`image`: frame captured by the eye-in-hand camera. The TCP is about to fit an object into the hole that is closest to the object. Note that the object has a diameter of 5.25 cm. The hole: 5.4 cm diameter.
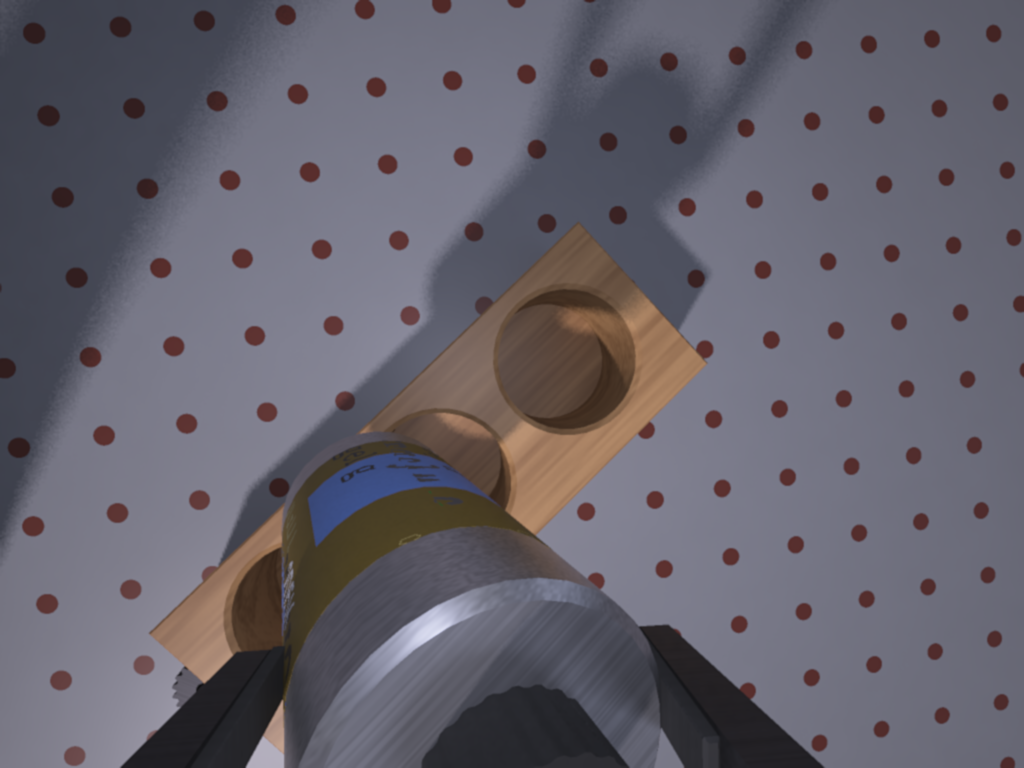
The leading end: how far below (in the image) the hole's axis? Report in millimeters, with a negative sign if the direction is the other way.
1
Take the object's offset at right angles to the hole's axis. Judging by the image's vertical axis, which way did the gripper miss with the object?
Down
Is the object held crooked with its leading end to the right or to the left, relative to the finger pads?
Left
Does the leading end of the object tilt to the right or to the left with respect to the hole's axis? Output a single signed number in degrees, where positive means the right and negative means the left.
-17.5
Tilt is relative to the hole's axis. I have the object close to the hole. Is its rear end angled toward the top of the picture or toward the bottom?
Bottom
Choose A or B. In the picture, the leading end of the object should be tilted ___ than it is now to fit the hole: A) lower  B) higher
A
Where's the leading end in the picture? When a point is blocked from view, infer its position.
(373, 513)
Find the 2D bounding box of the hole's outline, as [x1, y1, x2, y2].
[367, 414, 511, 556]
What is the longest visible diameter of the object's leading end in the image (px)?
165 px
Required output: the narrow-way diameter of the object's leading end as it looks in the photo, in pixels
146 px
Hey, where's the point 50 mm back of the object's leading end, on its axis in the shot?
(409, 586)
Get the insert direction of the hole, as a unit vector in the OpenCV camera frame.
[-0.10, -0.03, 0.99]
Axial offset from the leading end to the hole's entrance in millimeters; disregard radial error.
Unclear when looking along the axis: probably 22 to 44 mm. A side view would help.
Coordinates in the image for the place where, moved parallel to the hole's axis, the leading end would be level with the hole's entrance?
(387, 490)
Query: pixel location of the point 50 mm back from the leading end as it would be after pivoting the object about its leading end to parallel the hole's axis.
(338, 575)
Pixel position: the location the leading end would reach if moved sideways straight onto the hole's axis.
(436, 507)
